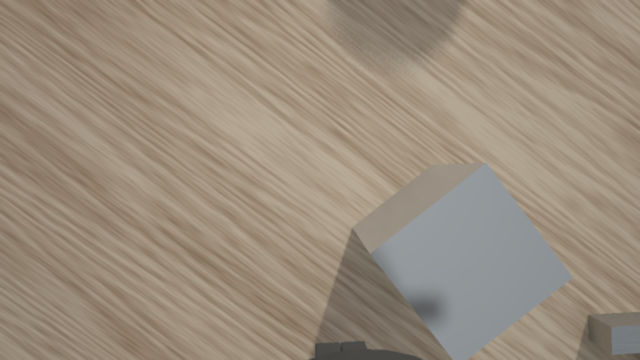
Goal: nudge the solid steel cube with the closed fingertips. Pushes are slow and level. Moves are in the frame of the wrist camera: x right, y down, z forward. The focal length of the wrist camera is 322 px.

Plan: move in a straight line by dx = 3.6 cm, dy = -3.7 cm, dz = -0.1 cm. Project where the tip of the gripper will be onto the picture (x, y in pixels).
[429, 260]

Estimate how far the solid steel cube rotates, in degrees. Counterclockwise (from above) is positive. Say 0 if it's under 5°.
-9

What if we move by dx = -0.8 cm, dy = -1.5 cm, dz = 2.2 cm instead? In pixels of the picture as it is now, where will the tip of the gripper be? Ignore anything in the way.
[320, 294]

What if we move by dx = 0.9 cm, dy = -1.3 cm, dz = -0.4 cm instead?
[363, 323]

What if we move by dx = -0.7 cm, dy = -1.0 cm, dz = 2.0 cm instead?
[323, 306]
